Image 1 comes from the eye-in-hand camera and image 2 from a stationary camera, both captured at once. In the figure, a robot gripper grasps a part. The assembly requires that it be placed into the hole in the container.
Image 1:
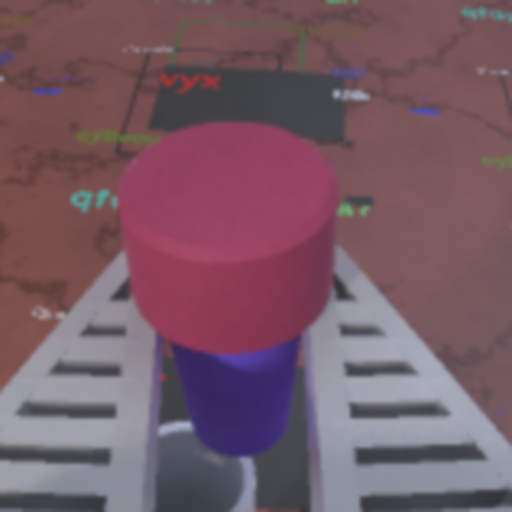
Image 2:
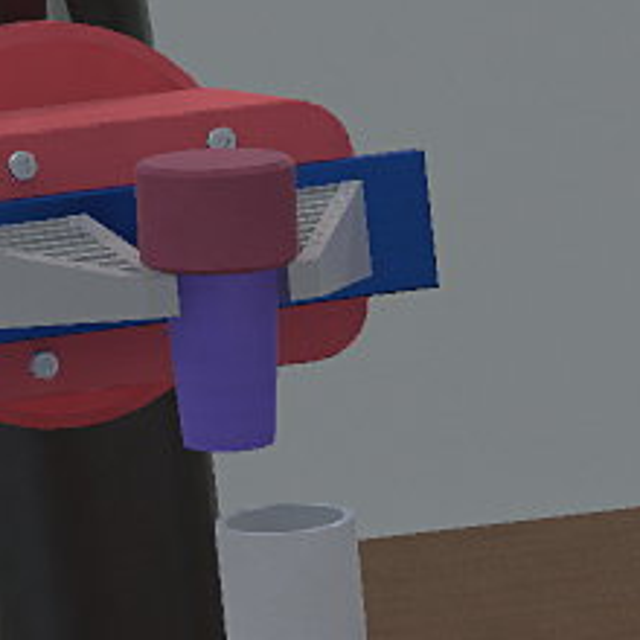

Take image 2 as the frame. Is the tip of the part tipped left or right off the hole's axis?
left

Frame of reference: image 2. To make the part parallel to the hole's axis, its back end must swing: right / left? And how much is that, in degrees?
left, 3°

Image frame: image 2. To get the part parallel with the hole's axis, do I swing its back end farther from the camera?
yes

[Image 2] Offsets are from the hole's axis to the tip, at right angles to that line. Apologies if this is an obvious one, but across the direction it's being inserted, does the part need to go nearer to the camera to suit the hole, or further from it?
further

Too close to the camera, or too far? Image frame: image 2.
Too close.

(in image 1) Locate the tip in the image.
[239, 417]

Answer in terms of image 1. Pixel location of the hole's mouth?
[186, 477]

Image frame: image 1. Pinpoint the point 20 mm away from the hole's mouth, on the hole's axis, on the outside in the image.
[180, 405]

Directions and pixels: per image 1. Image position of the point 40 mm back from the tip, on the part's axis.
[228, 199]

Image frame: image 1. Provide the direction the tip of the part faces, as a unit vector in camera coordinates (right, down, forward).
[0.04, 0.75, 0.67]

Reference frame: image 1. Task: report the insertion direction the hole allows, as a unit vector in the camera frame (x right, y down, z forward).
[0.00, 0.72, 0.69]

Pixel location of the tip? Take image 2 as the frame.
[229, 441]

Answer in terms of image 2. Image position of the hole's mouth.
[284, 518]

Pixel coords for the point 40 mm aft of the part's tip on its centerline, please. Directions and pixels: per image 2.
[214, 177]

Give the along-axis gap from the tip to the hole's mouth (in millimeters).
13.3 mm

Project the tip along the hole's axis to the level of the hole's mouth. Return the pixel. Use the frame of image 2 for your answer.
[238, 529]

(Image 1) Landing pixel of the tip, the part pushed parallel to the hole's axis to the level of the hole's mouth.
[239, 464]

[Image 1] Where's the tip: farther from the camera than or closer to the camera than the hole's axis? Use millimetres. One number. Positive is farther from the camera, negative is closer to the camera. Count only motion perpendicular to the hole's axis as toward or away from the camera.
+2.1

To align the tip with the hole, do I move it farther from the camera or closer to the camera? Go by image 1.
closer
